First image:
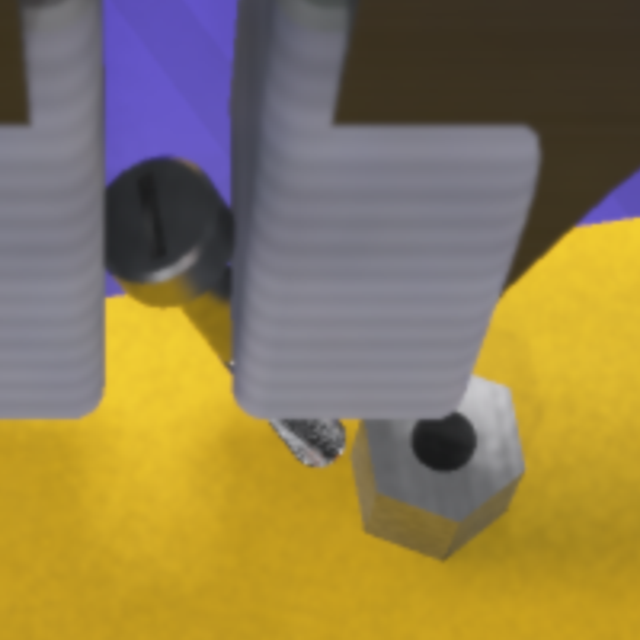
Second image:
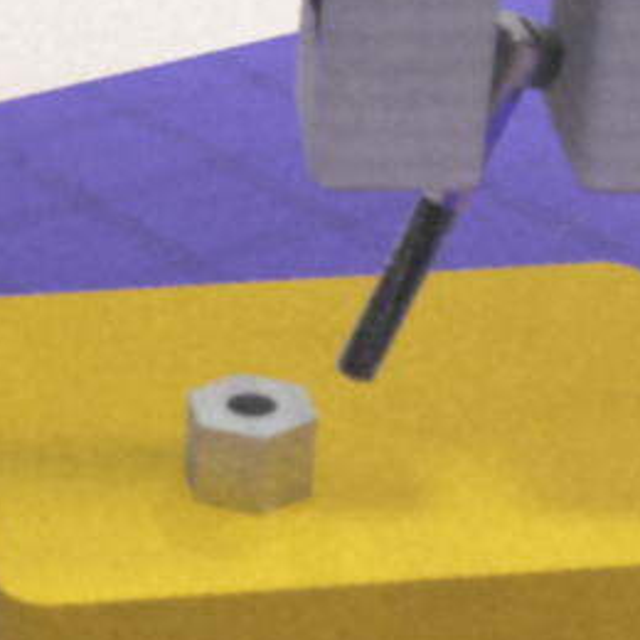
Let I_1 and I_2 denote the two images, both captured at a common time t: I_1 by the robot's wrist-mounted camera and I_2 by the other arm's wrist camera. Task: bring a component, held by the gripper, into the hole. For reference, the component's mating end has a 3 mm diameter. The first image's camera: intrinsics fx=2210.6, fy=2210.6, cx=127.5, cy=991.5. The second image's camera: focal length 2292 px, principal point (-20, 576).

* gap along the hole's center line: 2.1 mm
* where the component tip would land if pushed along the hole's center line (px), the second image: (351, 399)
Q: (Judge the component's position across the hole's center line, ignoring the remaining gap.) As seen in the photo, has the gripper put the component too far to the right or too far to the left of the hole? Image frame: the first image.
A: It has put it too far to the left.
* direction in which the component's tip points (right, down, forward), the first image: [0.35, 0.14, 0.92]
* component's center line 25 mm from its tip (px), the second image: (523, 42)
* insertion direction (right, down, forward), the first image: [0.00, 0.14, 0.99]
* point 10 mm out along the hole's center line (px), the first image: (472, 361)
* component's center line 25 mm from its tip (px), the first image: (158, 225)
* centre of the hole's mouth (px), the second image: (251, 405)
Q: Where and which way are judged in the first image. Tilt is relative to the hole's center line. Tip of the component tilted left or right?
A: Right
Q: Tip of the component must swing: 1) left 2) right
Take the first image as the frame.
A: 1
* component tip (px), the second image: (353, 372)
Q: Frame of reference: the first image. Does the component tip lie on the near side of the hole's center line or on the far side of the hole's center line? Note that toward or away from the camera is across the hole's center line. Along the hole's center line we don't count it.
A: near side
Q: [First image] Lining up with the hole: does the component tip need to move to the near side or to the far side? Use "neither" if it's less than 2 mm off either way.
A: far side
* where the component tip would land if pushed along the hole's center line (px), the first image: (317, 457)
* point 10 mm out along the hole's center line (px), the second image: (259, 271)
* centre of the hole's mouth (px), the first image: (443, 440)
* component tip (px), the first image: (320, 442)
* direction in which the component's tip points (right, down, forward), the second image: [-0.34, 0.78, 0.52]
